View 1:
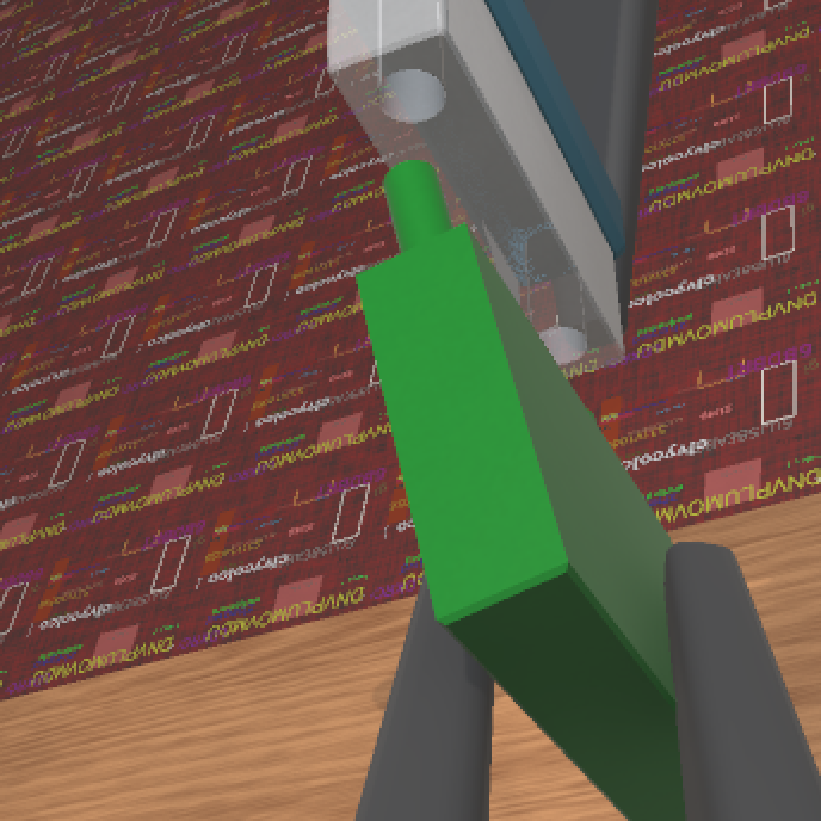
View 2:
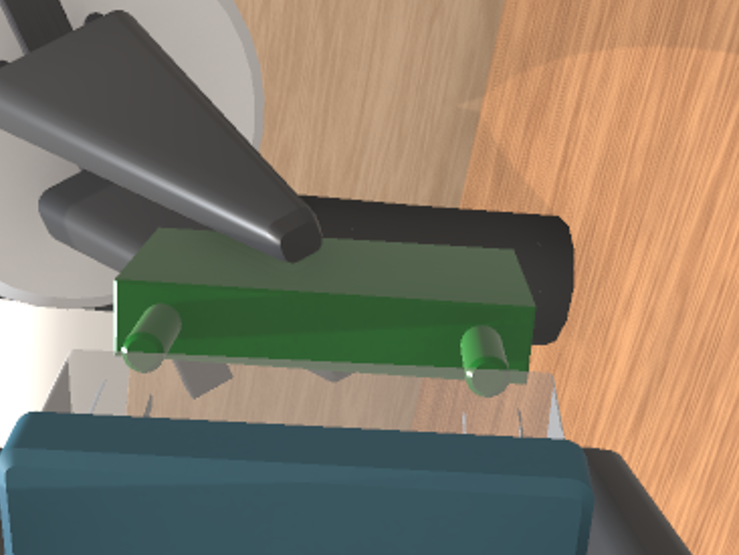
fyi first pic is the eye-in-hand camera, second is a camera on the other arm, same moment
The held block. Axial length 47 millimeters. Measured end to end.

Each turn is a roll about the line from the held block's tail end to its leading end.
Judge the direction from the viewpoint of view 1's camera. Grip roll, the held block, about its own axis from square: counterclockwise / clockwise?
counterclockwise
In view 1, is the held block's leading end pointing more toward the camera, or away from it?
away
